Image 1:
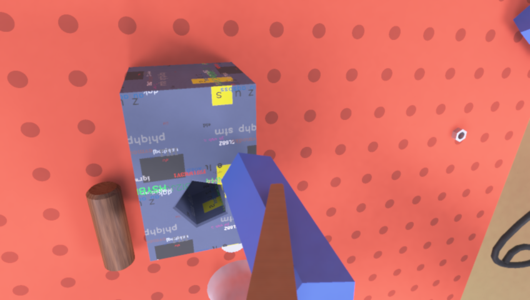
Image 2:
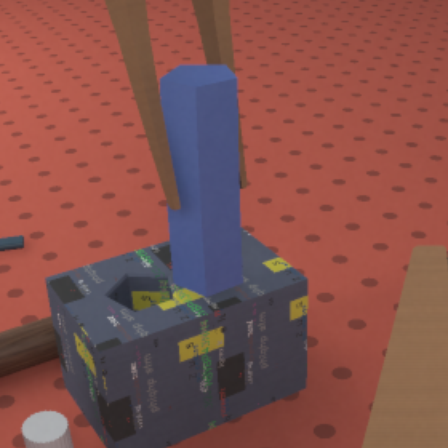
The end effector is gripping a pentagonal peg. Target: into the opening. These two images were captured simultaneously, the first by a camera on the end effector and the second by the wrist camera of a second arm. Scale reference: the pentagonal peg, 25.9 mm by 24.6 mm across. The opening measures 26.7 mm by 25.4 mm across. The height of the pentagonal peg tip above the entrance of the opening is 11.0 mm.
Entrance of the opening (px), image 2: (142,290)
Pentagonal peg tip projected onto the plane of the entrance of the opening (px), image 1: (243,165)
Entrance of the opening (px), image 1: (203,203)
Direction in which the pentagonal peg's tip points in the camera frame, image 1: [-0.28, -0.41, 0.87]
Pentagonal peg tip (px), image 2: (208,277)
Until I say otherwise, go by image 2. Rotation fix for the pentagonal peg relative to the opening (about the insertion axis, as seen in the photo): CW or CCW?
CW
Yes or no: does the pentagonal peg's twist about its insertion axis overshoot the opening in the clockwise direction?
No
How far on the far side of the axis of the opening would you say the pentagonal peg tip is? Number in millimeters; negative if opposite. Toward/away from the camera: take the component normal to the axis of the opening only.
-12
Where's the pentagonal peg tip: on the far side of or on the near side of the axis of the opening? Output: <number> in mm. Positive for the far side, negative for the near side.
-12
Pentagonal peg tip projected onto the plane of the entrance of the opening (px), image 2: (210,301)
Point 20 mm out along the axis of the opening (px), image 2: (138,245)
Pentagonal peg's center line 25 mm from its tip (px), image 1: (263,204)
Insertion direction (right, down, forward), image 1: [-0.29, -0.40, 0.87]
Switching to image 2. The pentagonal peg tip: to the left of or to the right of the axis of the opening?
Right
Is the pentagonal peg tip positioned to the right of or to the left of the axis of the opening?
Right
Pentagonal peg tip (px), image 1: (249,175)
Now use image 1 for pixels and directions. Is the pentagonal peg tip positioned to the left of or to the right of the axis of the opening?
Right
